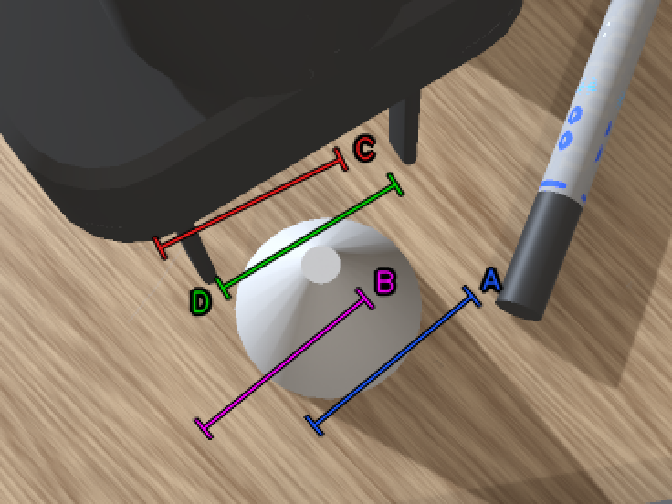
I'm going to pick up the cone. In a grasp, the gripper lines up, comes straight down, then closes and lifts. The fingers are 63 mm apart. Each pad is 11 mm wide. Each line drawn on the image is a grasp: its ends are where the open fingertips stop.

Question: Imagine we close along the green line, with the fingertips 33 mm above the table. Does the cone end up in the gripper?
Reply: No.
